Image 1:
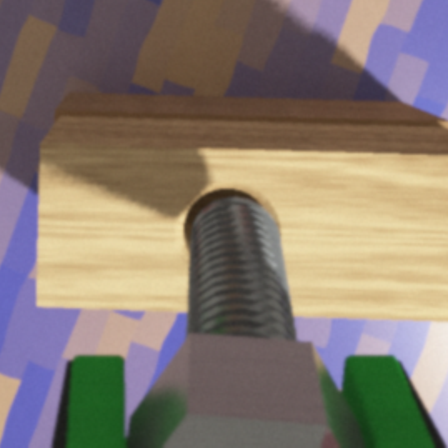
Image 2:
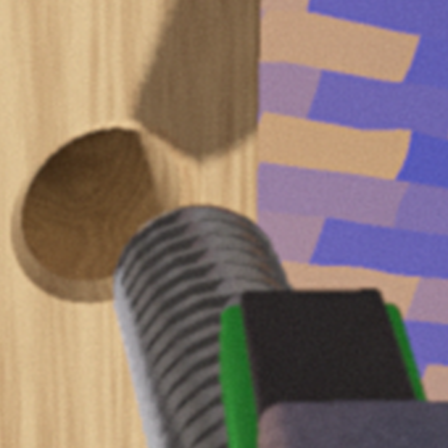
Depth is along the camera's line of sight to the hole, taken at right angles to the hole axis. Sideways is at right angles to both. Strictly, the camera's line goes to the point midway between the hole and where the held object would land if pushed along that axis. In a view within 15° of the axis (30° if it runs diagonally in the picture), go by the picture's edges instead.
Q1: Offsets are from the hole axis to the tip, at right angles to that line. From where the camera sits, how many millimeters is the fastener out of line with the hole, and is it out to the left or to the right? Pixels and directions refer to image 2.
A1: 3.8 mm, to the right

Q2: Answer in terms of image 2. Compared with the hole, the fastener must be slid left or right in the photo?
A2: Left

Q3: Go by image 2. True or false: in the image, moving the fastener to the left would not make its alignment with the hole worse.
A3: True

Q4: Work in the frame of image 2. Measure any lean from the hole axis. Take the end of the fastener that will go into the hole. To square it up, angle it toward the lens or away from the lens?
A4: Toward the lens

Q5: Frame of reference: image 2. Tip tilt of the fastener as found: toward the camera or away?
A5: As found, the tip is tilted 10° away from the camera.

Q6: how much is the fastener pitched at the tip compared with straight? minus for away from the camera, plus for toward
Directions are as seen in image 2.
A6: -10°

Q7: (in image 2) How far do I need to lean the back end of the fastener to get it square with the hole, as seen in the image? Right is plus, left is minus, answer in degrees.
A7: 9°
